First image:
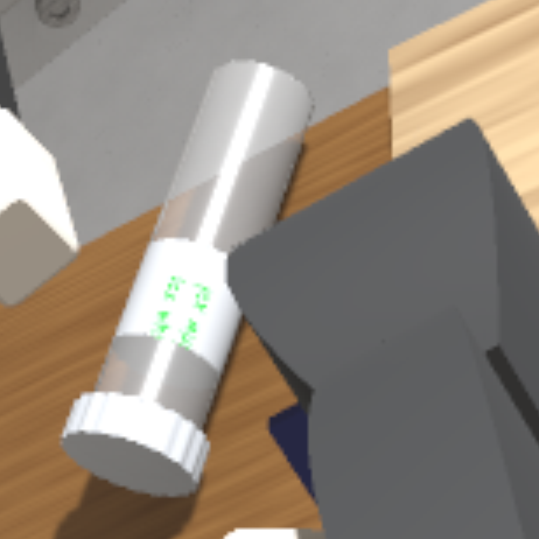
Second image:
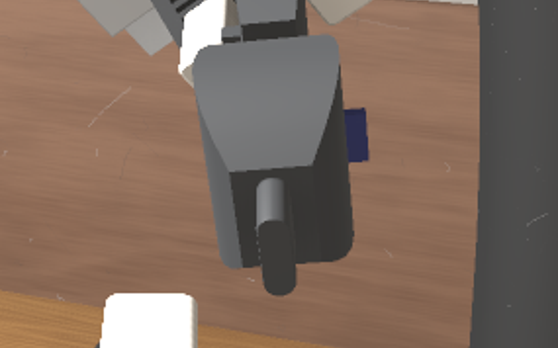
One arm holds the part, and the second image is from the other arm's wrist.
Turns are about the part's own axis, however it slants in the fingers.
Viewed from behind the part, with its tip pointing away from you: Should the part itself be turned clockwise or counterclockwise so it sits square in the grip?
clockwise
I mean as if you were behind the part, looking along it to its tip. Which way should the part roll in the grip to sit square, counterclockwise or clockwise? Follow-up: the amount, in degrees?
clockwise, 32°
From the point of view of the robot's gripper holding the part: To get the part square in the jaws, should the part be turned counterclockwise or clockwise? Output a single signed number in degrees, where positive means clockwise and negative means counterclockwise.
32
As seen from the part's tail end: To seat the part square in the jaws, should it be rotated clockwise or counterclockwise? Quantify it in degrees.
clockwise, 32°
